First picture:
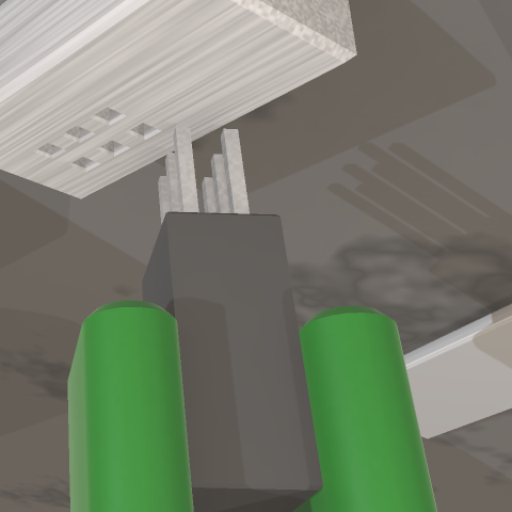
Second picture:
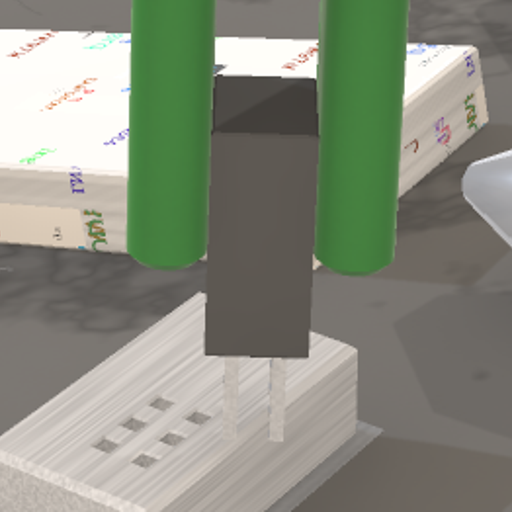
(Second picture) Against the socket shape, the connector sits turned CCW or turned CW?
CCW
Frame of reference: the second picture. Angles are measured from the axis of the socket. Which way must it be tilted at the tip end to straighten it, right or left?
right
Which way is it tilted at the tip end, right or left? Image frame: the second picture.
left
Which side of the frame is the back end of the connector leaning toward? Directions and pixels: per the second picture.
Right
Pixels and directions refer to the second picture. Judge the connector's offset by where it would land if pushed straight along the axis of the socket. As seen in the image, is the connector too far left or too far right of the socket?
Too far right
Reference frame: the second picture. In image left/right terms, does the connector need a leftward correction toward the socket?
Yes
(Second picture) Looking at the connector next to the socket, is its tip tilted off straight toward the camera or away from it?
Its tip is tilted off toward the camera.
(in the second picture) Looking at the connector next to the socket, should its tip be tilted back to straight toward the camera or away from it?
Its tip should be tilted back away from the camera.
